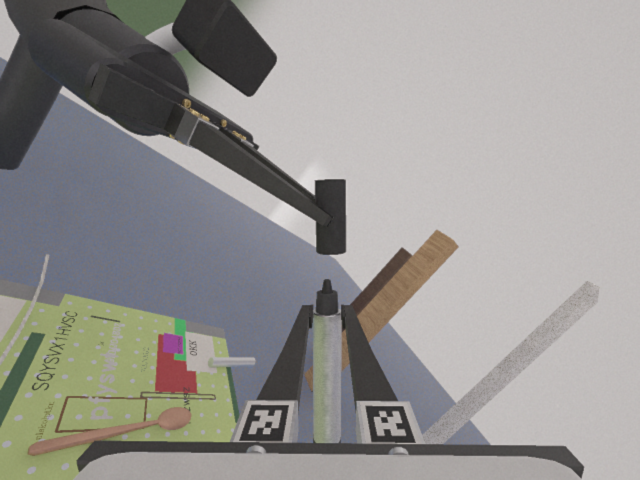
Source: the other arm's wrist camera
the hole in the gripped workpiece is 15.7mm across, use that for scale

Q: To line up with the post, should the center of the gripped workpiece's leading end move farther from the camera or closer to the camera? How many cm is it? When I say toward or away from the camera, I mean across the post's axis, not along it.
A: Unclear from this view: somewhere between 0.70 cm closer and 0.40 cm farther. I'd look again from closer, or from another side.
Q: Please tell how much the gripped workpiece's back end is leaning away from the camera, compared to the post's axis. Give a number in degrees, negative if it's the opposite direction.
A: -4
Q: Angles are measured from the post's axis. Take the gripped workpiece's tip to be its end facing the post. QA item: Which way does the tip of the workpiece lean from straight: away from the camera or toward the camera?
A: The tip leans 4° away from the camera.
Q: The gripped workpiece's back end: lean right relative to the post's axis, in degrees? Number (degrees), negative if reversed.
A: -1
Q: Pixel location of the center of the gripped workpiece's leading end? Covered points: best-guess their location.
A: (331, 251)
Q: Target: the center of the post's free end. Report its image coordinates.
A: (327, 279)
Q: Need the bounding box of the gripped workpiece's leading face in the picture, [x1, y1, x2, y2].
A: [316, 248, 346, 255]
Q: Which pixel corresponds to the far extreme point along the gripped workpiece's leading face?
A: (331, 248)
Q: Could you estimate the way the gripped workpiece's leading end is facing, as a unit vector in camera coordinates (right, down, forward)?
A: [0.02, 0.98, 0.18]
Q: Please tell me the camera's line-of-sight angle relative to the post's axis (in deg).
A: 76°
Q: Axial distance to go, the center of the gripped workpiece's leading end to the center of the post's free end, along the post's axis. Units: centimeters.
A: 1.71 cm
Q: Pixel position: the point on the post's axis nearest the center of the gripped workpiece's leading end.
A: (327, 252)
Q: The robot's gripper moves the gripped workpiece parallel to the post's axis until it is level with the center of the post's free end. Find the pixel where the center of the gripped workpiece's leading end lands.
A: (331, 279)
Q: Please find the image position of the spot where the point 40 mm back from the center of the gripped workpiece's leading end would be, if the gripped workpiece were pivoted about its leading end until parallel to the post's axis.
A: (331, 184)
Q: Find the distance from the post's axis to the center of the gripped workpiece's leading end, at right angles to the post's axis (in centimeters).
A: 0.26 cm
